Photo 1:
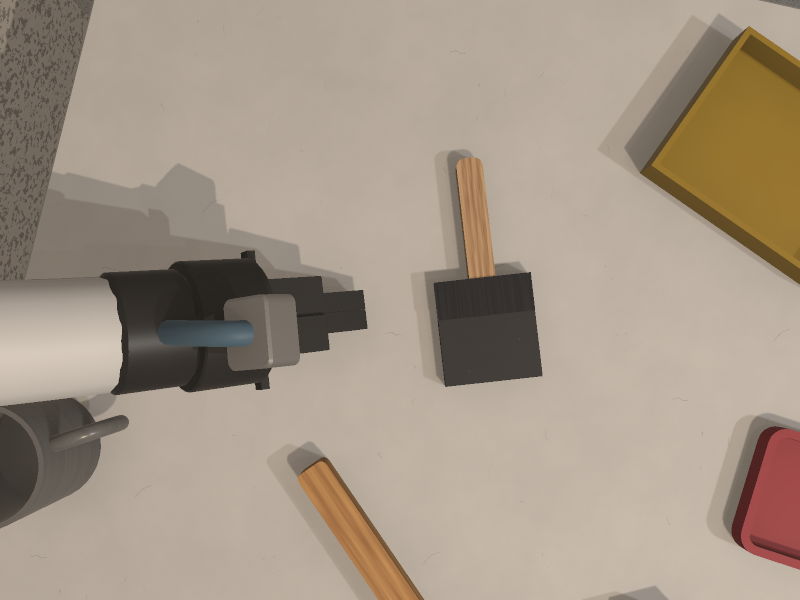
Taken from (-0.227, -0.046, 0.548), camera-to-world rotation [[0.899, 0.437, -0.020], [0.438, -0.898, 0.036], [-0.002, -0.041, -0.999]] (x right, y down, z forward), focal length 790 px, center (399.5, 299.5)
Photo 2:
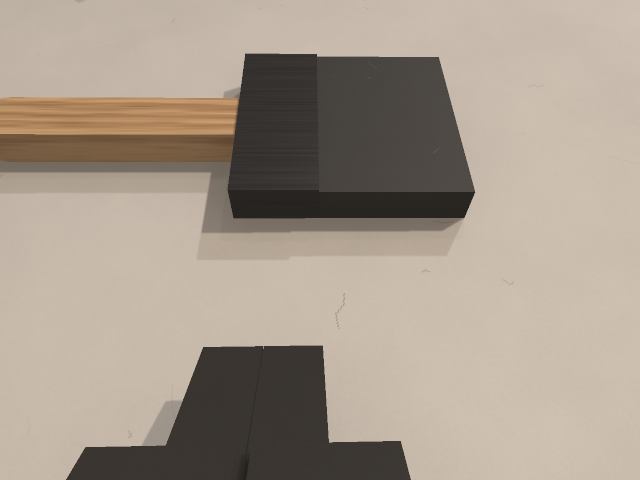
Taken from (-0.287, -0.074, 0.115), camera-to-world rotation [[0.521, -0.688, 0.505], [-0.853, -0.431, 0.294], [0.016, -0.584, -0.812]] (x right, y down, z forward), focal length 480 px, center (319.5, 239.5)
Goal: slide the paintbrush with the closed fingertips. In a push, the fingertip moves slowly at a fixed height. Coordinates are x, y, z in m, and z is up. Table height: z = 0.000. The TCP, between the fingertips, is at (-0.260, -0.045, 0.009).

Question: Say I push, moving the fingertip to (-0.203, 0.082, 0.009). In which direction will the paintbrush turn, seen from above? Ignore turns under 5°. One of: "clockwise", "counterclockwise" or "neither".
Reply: clockwise
